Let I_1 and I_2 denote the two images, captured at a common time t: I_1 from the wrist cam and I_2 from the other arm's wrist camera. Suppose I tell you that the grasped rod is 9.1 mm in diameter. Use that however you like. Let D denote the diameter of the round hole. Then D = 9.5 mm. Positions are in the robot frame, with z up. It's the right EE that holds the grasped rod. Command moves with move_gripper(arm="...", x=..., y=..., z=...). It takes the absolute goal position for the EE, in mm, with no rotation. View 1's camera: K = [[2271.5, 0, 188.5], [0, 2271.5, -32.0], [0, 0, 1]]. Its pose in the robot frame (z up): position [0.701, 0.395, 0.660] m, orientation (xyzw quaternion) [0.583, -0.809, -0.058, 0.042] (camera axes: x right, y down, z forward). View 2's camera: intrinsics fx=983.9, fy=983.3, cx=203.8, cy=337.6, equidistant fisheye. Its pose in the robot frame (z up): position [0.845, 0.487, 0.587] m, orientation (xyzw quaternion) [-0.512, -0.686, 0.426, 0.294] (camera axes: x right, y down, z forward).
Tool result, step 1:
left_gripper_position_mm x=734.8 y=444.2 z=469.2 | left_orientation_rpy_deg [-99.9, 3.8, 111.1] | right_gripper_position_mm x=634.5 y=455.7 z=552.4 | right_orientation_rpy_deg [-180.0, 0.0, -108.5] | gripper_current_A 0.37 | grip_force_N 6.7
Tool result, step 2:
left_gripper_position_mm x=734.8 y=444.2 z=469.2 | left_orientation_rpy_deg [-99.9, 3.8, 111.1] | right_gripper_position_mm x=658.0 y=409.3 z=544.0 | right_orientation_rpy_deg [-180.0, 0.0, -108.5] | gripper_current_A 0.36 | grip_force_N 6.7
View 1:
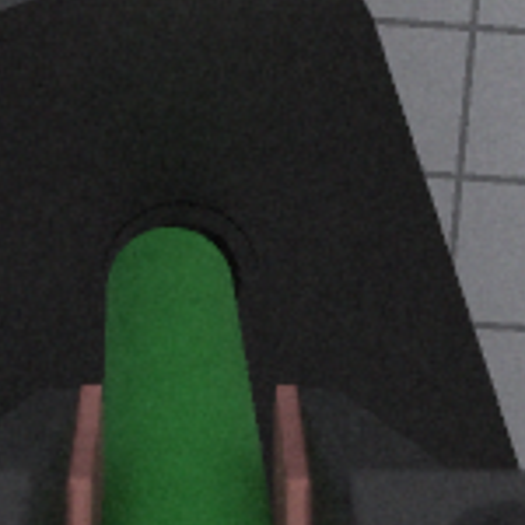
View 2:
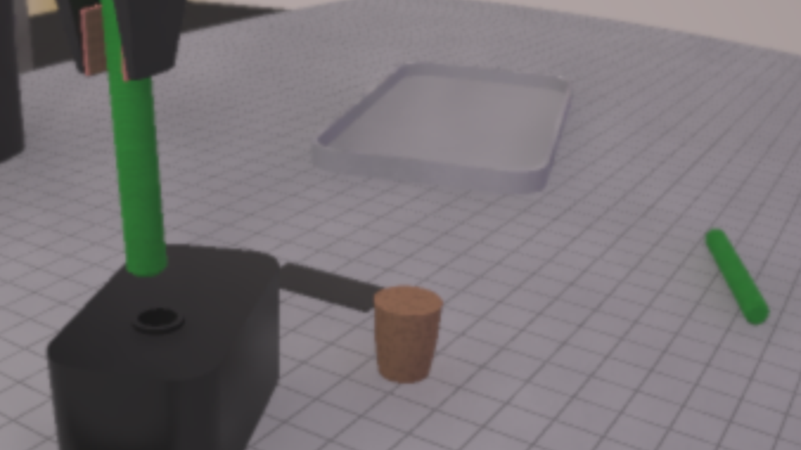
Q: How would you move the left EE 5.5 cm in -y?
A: move_gripper(arm="left", x=734.8, y=389.2, z=469.2)
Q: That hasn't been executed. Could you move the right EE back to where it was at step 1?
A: move_gripper(arm="right", x=634.5, y=455.7, z=552.4)
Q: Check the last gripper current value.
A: 0.36 A
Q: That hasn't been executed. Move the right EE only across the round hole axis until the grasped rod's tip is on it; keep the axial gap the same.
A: move_gripper(arm="right", x=654.3, y=409.7, z=544.0)
